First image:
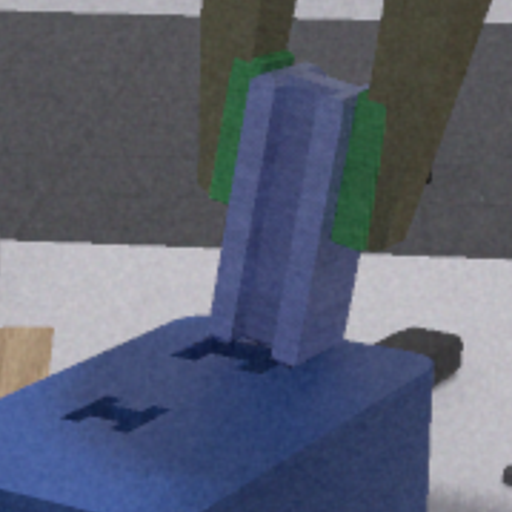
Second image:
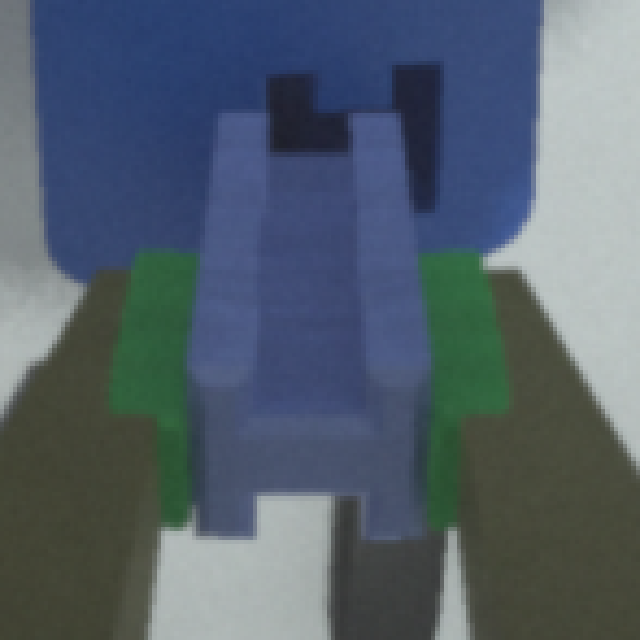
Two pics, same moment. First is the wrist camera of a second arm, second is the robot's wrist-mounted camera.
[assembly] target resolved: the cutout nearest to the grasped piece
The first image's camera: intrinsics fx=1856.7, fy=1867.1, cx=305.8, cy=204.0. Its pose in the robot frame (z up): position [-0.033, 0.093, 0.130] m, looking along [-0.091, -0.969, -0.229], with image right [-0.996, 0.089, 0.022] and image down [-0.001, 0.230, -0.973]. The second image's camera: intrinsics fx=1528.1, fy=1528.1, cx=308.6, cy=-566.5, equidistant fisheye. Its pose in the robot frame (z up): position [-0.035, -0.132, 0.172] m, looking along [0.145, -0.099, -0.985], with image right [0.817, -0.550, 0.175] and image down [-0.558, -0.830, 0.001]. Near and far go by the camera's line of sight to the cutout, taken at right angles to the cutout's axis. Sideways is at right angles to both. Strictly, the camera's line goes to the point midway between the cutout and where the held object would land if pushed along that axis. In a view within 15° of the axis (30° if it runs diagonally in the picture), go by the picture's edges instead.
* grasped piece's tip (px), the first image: (274, 342)
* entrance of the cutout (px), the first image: (241, 350)
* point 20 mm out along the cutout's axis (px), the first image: (243, 235)
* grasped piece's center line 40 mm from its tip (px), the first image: (316, 117)
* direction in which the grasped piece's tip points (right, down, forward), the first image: [-0.18, 0.94, 0.31]
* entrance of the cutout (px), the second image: (353, 148)
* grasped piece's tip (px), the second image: (309, 183)
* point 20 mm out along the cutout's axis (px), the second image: (399, 244)
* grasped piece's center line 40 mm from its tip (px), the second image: (309, 417)
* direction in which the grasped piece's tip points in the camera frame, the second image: [0.00, 0.00, 1.00]
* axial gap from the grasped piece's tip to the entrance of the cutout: 1.5 mm
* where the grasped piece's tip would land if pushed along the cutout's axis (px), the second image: (306, 176)
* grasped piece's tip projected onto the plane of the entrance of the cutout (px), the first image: (274, 350)
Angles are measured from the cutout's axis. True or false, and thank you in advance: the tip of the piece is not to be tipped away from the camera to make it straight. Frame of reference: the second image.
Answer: True
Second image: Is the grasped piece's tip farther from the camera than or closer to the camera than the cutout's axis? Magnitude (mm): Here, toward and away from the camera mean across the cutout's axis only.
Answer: farther, 1.1 mm
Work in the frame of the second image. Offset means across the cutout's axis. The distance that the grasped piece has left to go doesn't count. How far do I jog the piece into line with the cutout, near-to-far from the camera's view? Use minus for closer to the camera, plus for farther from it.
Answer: -1.1 mm
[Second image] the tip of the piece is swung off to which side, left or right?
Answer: right
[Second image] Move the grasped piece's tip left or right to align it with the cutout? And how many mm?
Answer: right, 5.5 mm
